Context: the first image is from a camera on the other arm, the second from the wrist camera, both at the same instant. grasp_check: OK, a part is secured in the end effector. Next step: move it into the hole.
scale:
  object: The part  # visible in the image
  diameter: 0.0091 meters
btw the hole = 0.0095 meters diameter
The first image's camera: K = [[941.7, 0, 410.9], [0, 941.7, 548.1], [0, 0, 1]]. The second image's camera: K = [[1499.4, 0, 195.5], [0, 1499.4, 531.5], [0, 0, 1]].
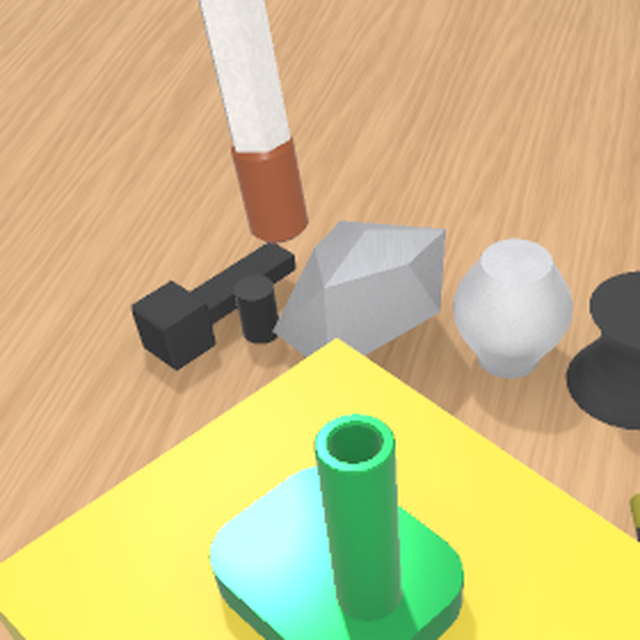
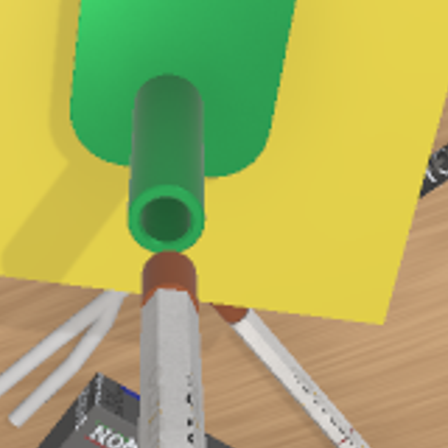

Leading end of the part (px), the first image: [280, 230]
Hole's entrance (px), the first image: [354, 441]
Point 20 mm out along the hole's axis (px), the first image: [346, 359]
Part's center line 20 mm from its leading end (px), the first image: [252, 100]
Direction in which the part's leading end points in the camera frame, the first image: [0.09, 0.65, 0.76]
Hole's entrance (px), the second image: [166, 221]
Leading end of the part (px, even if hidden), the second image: [169, 273]
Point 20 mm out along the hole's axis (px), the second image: [165, 275]
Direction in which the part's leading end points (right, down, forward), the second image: [-0.02, -0.57, 0.82]
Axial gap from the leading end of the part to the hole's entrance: 40 mm
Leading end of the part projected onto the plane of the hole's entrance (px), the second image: [170, 163]
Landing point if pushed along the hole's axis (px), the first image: [307, 411]

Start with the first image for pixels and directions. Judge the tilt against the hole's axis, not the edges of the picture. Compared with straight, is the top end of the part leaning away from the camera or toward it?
Away

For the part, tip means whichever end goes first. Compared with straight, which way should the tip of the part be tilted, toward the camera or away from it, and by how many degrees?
Away from the camera, 5°

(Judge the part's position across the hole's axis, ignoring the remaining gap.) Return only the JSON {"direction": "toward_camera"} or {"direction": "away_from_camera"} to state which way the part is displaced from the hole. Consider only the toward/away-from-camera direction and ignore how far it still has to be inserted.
{"direction": "away_from_camera"}

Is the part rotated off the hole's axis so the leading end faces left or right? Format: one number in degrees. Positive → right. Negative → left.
4

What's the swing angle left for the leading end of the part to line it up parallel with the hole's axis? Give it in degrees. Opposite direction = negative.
4

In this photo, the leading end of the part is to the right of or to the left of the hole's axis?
Left

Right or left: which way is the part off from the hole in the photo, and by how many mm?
Left, 8 mm

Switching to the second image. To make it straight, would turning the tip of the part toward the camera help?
Yes
